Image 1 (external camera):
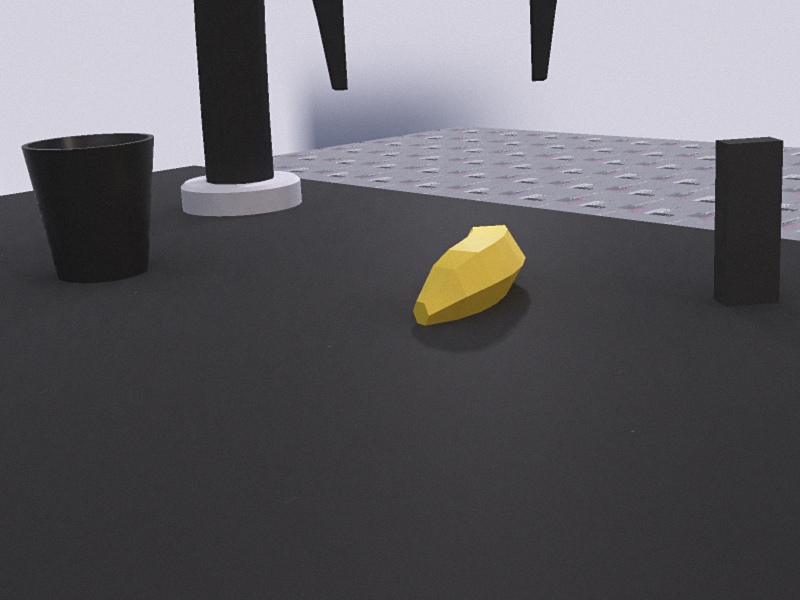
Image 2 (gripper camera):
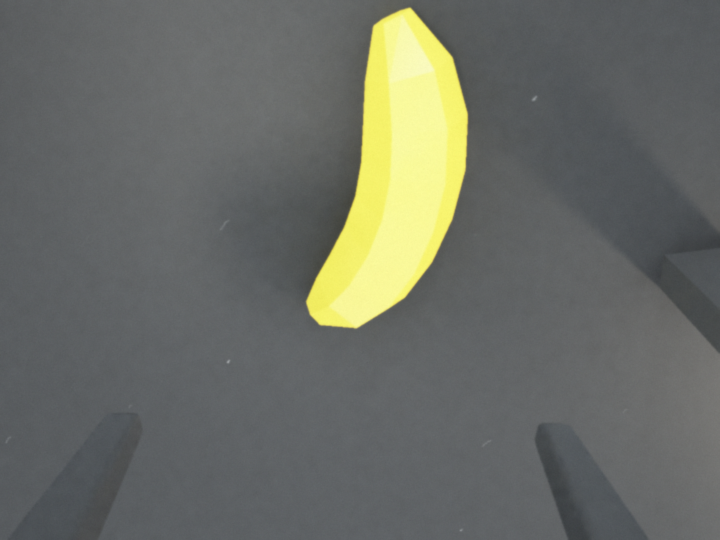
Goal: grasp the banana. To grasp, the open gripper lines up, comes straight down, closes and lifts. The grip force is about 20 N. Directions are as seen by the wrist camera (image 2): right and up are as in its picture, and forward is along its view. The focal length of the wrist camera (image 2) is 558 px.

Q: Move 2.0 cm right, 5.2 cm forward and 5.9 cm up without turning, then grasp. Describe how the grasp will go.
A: The fingers miss it, and close on air.
